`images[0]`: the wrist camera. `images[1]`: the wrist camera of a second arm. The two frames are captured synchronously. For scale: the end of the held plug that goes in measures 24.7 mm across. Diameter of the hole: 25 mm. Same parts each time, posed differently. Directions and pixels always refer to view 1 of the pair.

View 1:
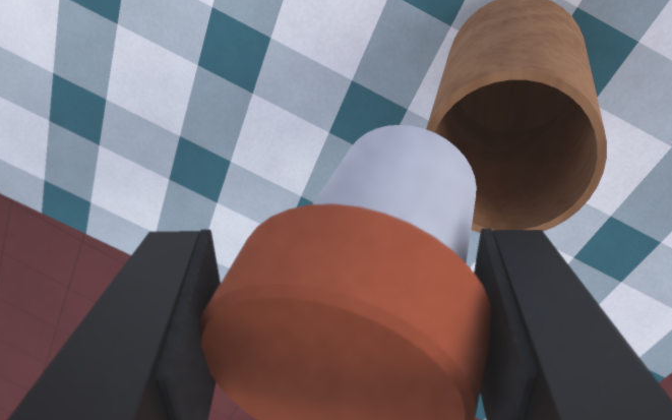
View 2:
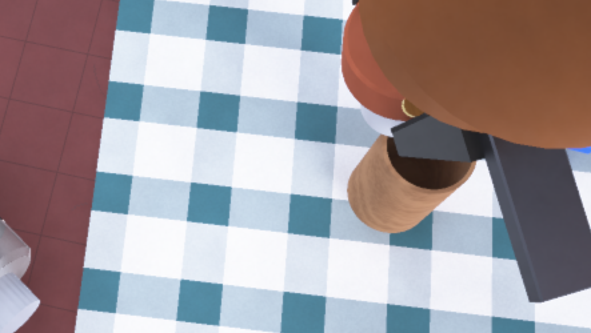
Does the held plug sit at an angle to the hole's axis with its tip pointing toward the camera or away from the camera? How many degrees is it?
toward, 10 degrees
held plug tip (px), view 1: [408, 184]
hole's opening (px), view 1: [510, 161]

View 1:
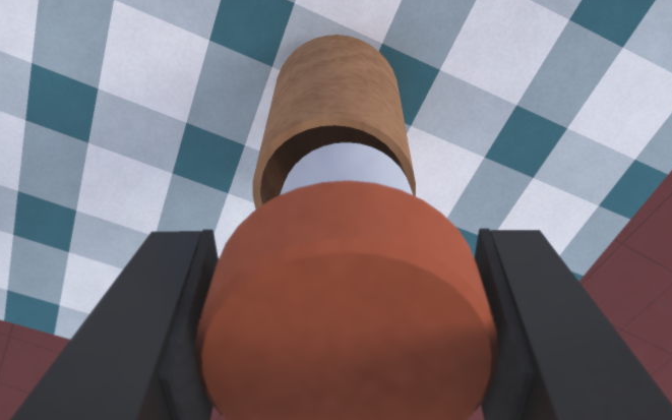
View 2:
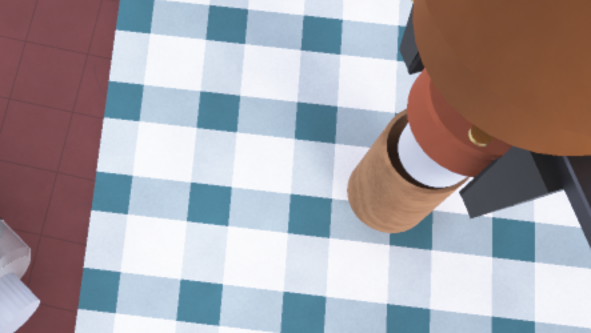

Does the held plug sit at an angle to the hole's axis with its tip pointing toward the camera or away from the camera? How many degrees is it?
away, 2 degrees
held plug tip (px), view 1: [346, 205]
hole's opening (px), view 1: [334, 195]

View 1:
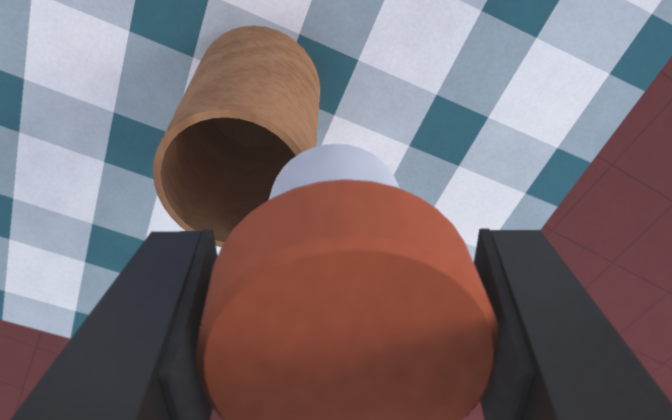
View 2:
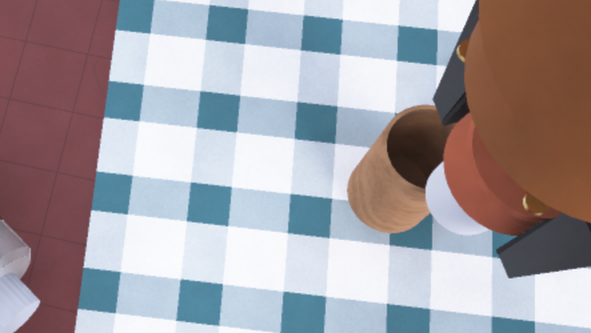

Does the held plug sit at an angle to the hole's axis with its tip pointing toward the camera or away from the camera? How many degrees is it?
away, 5 degrees
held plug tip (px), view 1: [335, 206]
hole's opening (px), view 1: [233, 185]
